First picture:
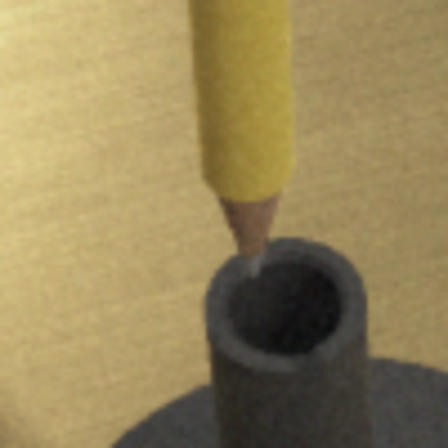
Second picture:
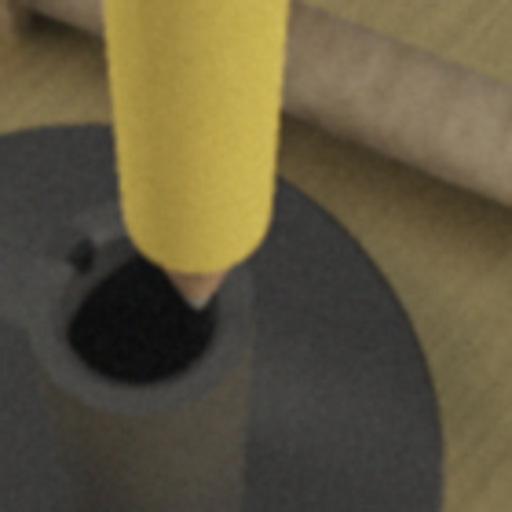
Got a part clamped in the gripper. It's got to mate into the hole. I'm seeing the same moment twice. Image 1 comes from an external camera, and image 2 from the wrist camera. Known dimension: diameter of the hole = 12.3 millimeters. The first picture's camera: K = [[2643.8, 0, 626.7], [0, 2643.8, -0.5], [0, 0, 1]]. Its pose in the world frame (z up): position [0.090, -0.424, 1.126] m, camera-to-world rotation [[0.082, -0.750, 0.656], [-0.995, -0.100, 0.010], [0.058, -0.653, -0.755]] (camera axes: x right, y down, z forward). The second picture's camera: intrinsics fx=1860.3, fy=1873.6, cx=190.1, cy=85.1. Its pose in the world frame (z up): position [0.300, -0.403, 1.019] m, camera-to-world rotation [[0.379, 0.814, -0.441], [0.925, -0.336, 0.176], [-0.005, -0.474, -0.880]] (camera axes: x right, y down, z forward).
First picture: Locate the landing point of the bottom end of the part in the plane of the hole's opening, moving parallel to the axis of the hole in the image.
(253, 283)

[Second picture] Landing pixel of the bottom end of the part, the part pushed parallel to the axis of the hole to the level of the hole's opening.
(197, 311)

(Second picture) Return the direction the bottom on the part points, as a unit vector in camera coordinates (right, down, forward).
[0.01, 0.45, 0.89]

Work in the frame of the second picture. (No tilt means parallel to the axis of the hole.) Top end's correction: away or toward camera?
away

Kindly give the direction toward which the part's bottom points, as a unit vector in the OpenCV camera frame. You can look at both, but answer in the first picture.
[-0.07, 0.67, 0.74]

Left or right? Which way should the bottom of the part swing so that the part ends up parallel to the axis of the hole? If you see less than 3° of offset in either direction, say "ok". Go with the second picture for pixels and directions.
ok

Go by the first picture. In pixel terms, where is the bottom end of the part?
(253, 273)

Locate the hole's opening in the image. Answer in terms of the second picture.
(139, 303)

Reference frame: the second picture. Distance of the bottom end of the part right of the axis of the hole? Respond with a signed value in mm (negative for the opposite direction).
4.4

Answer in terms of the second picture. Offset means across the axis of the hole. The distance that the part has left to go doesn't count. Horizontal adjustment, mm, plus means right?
-4.4 mm

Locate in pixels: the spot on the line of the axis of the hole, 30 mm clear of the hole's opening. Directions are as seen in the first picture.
(273, 133)

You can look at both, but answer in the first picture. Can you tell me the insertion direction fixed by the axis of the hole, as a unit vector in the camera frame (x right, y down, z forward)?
[-0.06, 0.65, 0.75]

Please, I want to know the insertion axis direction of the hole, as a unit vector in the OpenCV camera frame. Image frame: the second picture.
[0.01, 0.47, 0.88]

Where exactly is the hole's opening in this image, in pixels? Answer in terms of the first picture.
(285, 303)

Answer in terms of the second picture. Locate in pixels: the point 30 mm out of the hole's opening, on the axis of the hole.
(125, 122)

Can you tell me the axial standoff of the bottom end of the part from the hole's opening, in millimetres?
1.9 mm

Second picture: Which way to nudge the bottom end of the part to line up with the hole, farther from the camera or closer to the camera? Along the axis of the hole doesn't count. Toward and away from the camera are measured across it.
farther

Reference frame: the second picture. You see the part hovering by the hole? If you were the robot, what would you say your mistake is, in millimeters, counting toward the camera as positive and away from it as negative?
+0.8 mm

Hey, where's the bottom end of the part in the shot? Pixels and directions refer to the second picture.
(197, 301)

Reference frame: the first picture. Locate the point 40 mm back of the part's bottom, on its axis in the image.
(239, 26)

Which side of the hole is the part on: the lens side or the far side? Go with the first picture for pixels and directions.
the far side

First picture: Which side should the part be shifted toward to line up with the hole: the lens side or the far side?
the lens side
